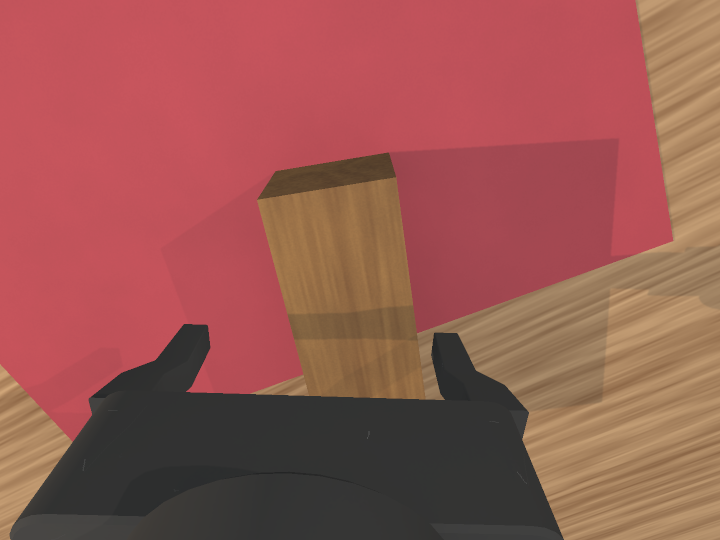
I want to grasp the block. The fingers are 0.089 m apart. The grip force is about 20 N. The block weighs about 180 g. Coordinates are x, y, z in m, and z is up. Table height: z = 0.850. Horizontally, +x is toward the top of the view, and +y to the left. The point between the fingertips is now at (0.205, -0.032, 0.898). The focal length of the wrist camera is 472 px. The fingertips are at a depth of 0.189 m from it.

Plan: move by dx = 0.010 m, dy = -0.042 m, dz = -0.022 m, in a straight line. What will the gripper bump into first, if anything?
The block
